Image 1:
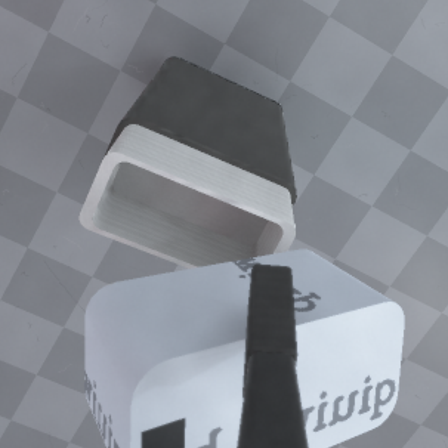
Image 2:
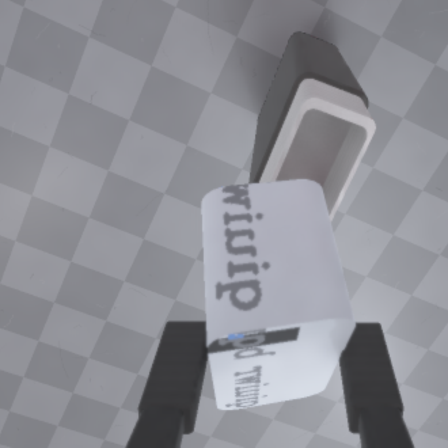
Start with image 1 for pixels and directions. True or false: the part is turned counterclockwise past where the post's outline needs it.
True

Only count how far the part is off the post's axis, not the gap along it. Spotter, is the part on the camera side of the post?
No

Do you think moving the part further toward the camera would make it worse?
No

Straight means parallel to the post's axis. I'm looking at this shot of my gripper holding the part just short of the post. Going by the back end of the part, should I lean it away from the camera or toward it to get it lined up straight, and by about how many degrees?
Away from the camera, 12.4°

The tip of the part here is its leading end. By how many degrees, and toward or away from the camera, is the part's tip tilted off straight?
12.4 degrees, away from the camera.

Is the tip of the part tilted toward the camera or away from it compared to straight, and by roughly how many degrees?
Away from the camera, 12.4°

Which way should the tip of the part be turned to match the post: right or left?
Right

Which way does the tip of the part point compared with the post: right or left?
Left

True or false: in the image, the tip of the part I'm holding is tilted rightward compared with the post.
False

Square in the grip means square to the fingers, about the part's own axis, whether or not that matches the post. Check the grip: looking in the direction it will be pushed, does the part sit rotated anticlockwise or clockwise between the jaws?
It sits rotated clockwise between the jaws.

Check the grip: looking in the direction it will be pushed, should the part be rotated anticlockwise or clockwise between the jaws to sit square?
It should be rotated anticlockwise between the jaws.

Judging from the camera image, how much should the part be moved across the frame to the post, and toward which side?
10 mm toward the left
